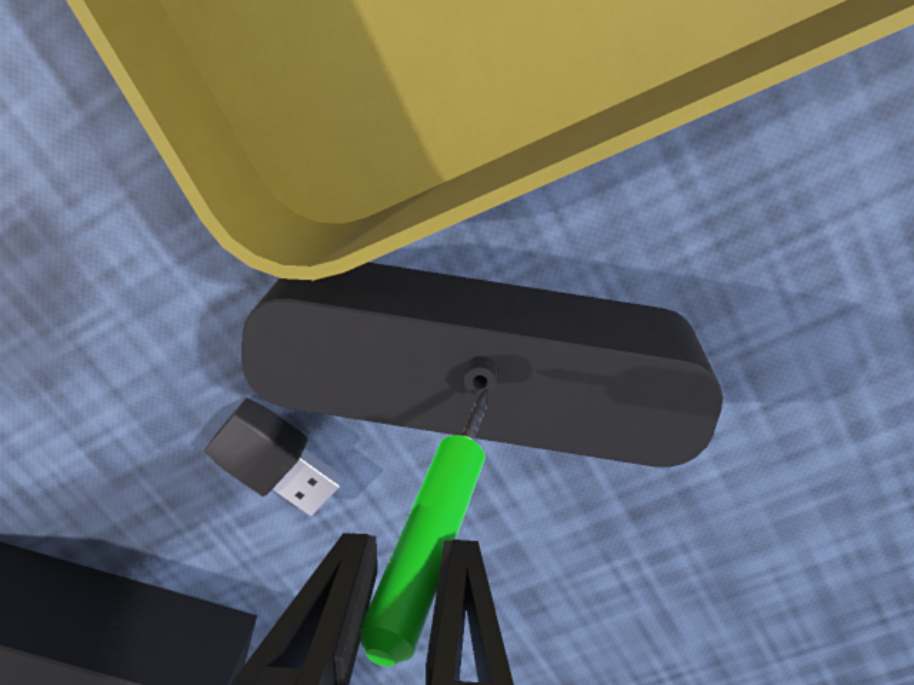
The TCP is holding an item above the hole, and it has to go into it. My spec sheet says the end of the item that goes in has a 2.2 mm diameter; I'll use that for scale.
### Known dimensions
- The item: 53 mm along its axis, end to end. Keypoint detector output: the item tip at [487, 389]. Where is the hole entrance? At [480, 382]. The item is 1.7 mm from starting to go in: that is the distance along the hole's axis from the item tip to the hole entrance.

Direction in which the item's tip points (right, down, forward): [0.29, -0.61, 0.73]
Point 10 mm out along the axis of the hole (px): [476, 409]
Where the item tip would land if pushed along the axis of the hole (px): [487, 384]
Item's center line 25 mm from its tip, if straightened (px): [479, 469]

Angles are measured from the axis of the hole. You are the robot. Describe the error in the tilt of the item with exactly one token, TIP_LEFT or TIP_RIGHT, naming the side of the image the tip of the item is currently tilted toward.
TIP_RIGHT

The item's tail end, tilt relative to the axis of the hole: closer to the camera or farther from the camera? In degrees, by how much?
15 deg farther
